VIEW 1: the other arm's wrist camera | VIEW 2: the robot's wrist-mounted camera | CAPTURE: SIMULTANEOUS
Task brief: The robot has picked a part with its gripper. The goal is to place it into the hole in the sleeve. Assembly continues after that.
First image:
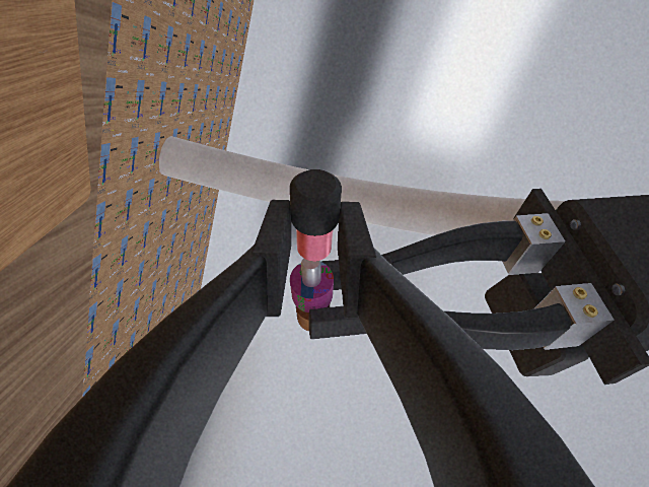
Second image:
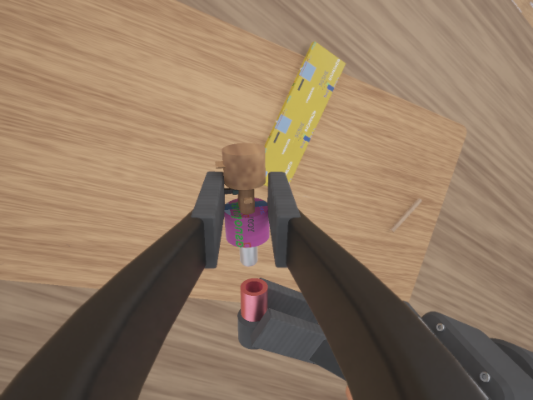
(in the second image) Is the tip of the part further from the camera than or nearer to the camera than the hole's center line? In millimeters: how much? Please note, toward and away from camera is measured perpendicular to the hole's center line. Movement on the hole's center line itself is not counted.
0.8 mm further

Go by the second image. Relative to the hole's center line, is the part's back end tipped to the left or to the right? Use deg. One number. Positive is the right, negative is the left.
-2

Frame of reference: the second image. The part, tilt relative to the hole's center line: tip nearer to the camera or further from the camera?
further

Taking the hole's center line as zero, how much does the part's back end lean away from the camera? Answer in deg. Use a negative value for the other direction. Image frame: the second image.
-2
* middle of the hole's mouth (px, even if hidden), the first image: (314, 246)
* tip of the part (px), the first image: (310, 261)
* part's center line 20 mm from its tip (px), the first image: (312, 287)
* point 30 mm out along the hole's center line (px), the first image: (313, 291)
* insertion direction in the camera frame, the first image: [0.04, -0.60, -0.80]
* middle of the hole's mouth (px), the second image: (254, 286)
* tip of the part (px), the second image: (249, 261)
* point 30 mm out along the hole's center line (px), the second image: (253, 223)
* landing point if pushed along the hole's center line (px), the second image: (249, 285)
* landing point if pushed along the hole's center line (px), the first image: (311, 242)

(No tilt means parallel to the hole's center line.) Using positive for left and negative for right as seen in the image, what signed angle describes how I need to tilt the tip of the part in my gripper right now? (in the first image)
-2°

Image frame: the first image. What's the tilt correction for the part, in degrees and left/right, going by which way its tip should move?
2° right
